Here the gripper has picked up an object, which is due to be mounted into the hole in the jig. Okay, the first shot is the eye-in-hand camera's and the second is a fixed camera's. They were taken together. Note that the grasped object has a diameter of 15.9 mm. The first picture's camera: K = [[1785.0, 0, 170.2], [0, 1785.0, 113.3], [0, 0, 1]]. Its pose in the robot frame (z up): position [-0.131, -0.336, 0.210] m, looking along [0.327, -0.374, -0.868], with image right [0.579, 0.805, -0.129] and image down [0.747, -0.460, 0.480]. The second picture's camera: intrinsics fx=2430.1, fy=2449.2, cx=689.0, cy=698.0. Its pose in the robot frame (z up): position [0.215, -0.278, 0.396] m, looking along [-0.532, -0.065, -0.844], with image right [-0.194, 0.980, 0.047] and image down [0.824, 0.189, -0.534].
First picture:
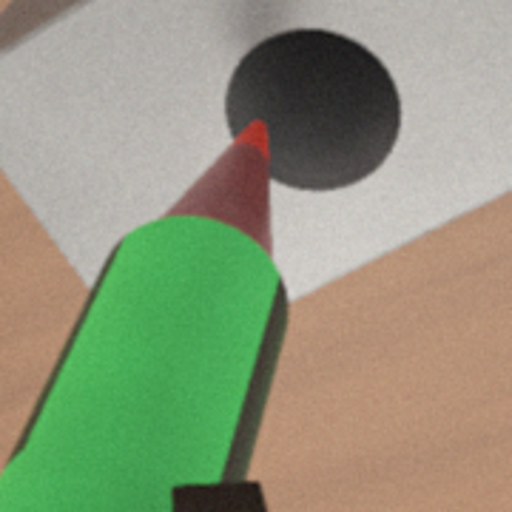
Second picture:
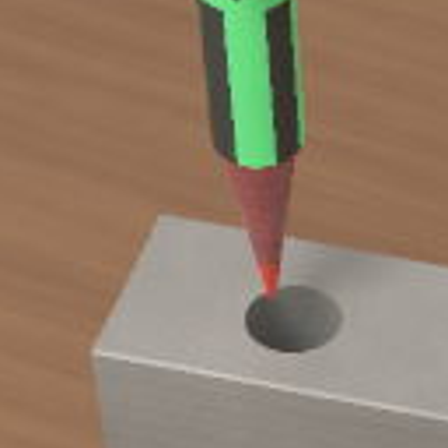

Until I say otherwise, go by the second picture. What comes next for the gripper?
Shift the object 3.6 mm right and 3.5 mm closer to the camera. Then guide it straight in.
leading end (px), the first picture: [258, 128]
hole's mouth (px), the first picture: [312, 111]
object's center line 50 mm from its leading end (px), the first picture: [157, 398]
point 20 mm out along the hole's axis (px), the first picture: [285, 198]
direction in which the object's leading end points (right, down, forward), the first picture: [0.19, -0.39, 0.90]
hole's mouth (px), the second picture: [293, 319]
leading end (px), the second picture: [271, 294]
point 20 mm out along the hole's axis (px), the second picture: [287, 234]
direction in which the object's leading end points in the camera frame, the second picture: [-0.07, 0.62, 0.78]
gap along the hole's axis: 3.1 mm
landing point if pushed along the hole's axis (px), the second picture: [272, 306]
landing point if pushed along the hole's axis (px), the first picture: [262, 115]
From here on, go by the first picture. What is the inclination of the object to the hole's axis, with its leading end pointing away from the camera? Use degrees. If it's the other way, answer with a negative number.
0.0
